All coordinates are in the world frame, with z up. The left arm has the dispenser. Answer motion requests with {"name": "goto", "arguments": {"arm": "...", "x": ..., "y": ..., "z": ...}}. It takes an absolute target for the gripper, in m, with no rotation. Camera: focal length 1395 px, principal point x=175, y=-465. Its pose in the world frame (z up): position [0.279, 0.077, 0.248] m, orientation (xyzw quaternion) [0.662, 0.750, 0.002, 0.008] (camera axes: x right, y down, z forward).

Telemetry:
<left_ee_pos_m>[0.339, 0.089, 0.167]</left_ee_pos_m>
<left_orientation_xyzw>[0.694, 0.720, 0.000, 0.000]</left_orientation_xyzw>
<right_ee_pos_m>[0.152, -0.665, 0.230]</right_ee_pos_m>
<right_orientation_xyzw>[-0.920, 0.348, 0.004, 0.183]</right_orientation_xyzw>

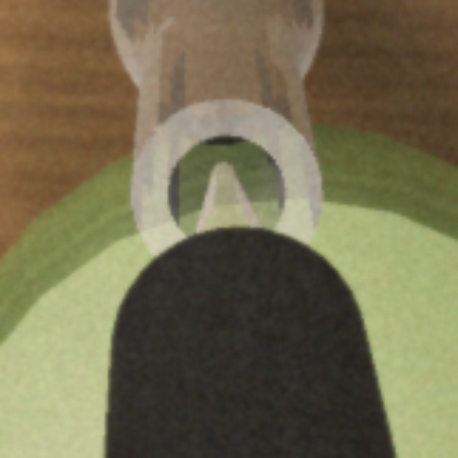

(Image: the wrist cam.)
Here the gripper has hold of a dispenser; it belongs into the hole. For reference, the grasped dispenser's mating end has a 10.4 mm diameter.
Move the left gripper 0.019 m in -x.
{"name": "goto", "arguments": {"arm": "left", "x": 0.320, "y": 0.089, "z": 0.167}}
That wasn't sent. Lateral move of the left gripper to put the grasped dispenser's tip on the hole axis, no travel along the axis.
{"name": "goto", "arguments": {"arm": "left", "x": 0.343, "y": 0.090, "z": 0.167}}
